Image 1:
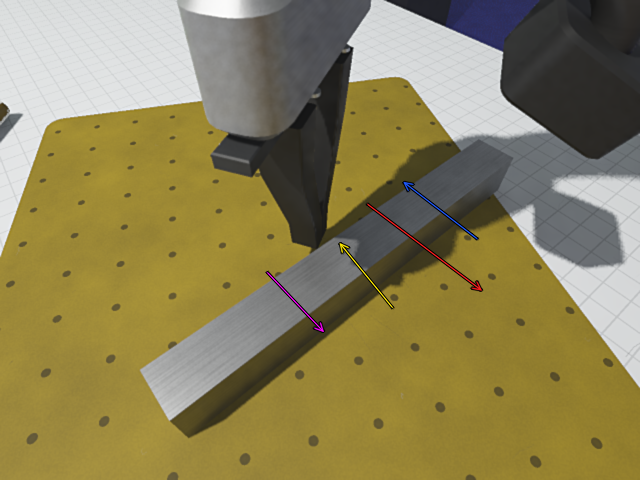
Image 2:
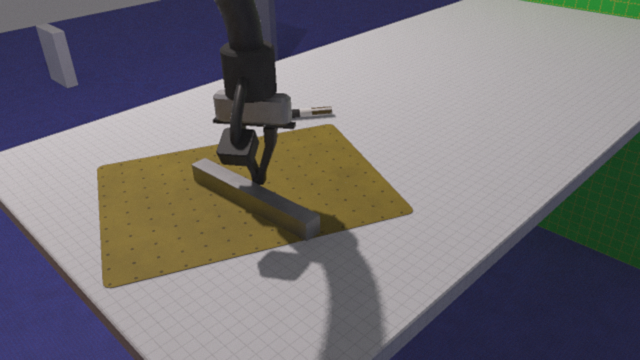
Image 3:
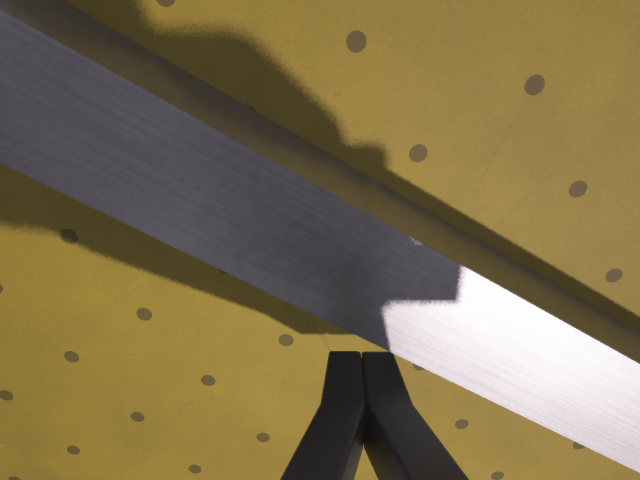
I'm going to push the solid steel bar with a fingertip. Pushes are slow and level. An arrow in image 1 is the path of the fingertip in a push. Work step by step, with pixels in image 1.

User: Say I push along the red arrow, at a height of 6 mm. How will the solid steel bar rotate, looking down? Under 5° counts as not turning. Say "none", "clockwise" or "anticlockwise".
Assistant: Center of mass: (364, 257)
Path: (367, 204) to (480, 289)
Looking along the push, its line passes 36 mm left of the center of mass.
Pushing on the left turns it clockwise.
Answer: clockwise
